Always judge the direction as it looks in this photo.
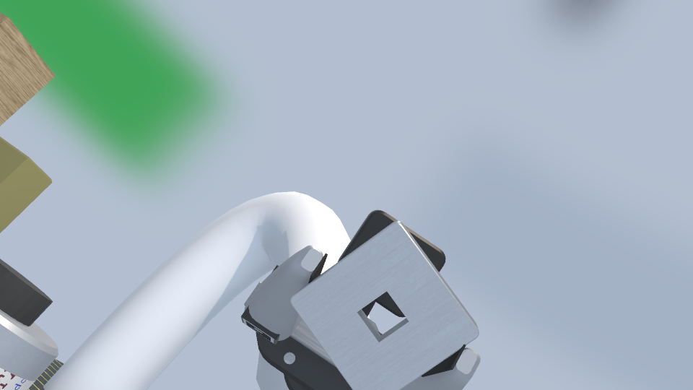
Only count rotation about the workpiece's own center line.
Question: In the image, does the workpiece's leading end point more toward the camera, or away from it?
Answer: Toward
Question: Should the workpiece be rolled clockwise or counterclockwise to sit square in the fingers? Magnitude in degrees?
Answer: Counterclockwise, 21°
